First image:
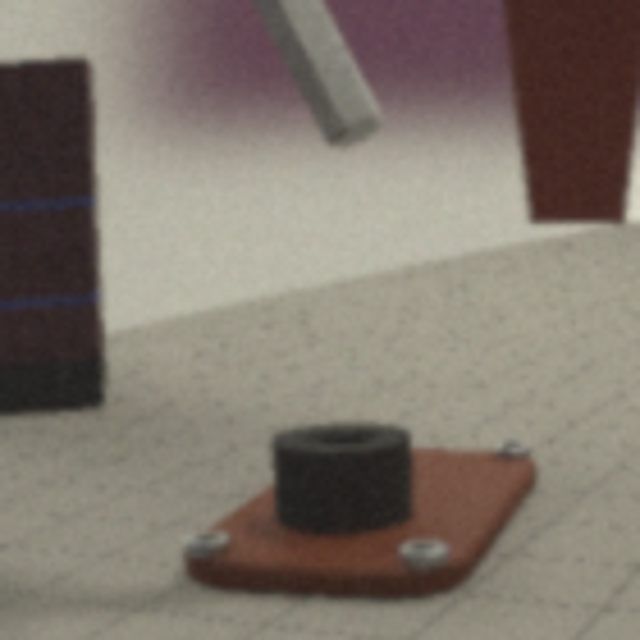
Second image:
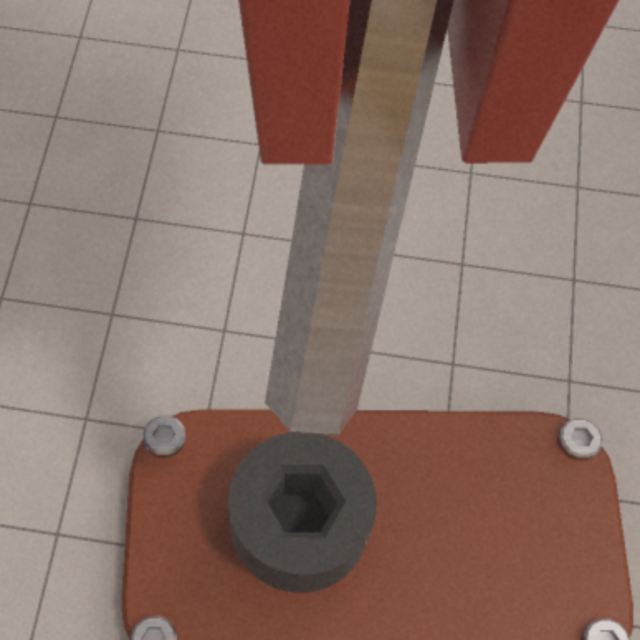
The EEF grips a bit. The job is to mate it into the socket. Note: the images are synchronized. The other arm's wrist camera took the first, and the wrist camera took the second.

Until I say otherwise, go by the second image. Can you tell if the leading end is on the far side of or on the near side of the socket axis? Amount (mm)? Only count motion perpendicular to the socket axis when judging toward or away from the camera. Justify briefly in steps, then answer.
The second image: leading end at (310, 410), socket at (302, 500)
The first image: leading end at (358, 135), socket at (341, 436)
Let g be the gap along the axis, d the offset away from the second image's camera, and s the offset to the right in the second image
s ≈ -0.4 mm
In the second image it looks 9.2 mm out along the axis: 0.29 g + 0.96 d = 9.2
In the first image it looks 43.9 mm out along the axis: 0.98 g + 0.08 d + 0.18 s = 43.9
Solving: g = 45.2 mm, d = -4.1 mm
So: 4.1 mm to the near side
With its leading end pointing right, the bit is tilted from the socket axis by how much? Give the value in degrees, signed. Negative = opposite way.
-4
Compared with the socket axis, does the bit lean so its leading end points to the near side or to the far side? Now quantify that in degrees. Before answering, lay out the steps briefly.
Leading end at (310, 410)
30 mm back along its center line: (365, 137)
If it were straight, that would be at (327, 262)
The difference has a component of 155.5 px to the far side
At about 10.55 px/mm, that's 155.5 / 10.55 = 14.7 mm
Its top leans asin(14.7 / 30) = 29° that way, so its leading end points to the near side
So: 29° to the near side
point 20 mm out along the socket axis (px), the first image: (337, 305)
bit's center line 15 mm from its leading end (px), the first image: (313, 50)
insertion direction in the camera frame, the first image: [0.01, 0.97, 0.25]
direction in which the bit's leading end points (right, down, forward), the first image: [0.46, 0.89, 0.02]
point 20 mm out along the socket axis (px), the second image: (308, 454)
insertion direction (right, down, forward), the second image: [-0.01, 0.41, 0.91]
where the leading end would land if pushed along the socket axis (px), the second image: (296, 528)
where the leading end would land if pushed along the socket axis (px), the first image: (366, 438)
